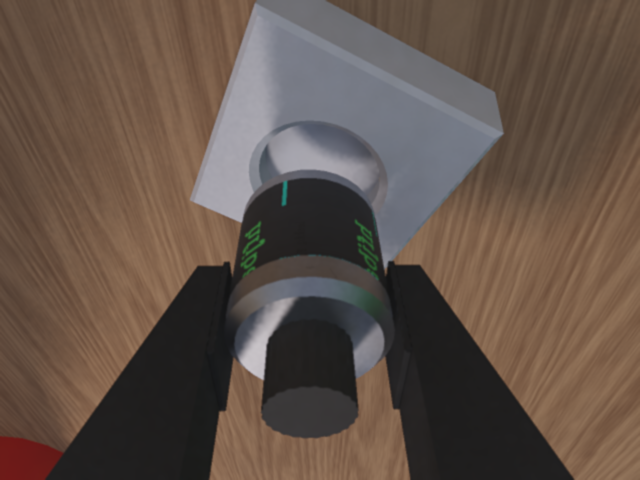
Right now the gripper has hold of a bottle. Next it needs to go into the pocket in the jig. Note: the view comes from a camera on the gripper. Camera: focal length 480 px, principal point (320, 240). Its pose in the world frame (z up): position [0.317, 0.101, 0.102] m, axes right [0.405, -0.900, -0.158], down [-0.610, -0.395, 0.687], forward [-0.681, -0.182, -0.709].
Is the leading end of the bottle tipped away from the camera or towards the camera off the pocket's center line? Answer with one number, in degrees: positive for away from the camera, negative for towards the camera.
6
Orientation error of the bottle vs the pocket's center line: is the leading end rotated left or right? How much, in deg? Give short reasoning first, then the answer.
Leading end at (309, 220)
30 mm back along its center line: (309, 327)
If it were straight, that would be at (279, 332)
The difference has a component of 27.4 px right
At about 5.75 px/mm, that's 27.4 / 5.75 = 4.8 mm
Its rear end leans asin(4.8 / 30) = 9° that way, so its leading end points left
Answer: left, 9 deg
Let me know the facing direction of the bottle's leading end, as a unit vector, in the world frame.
[-0.14, 0.13, -0.98]
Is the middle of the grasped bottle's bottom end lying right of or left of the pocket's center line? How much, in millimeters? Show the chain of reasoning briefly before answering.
Leading end at (309, 220), pocket at (317, 183)
Gap along the axis ≈ 13.5 mm
Pushed straight in, it lands at (318, 183)
Its miss has a component of 1.7 px right
Scale that way ≈ 4.17 px/mm
Offset = 1.7 / 4.17 = 0.4 mm
Answer: right, 0.4 mm
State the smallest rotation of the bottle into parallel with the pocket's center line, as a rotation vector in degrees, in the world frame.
[-8, -8, 0]
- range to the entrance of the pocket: 11.6 cm
